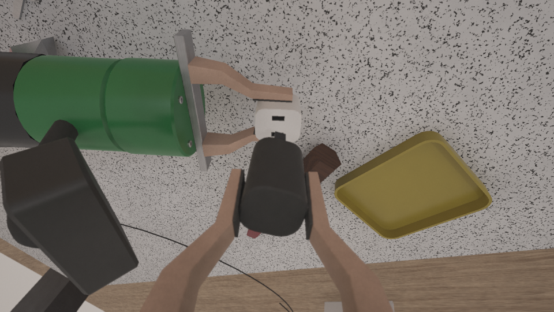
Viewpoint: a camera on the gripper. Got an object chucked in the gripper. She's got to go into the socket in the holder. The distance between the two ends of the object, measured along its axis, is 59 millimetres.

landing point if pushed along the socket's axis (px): [278, 120]
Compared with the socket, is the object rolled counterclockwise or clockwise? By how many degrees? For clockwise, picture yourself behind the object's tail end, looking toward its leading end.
clockwise, 14 deg
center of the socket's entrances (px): [277, 126]
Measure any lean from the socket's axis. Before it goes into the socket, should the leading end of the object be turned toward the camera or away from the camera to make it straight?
toward
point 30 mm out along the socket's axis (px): [276, 154]
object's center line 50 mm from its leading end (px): [273, 198]
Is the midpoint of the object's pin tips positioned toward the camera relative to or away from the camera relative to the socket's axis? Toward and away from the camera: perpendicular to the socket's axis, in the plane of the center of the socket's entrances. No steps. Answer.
toward
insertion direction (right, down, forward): [0.03, -0.63, 0.78]
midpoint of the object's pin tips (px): [277, 142]
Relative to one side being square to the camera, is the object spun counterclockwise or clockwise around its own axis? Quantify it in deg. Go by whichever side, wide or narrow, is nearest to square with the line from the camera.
clockwise, 13 deg
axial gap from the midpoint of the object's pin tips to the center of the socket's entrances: 24.9 mm
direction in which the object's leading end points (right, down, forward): [0.03, -0.51, 0.86]
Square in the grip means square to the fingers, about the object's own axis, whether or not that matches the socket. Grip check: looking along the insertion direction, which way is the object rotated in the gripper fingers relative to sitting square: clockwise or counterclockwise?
Clockwise
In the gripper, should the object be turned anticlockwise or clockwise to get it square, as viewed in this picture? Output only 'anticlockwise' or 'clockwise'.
anticlockwise
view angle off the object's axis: 28 deg
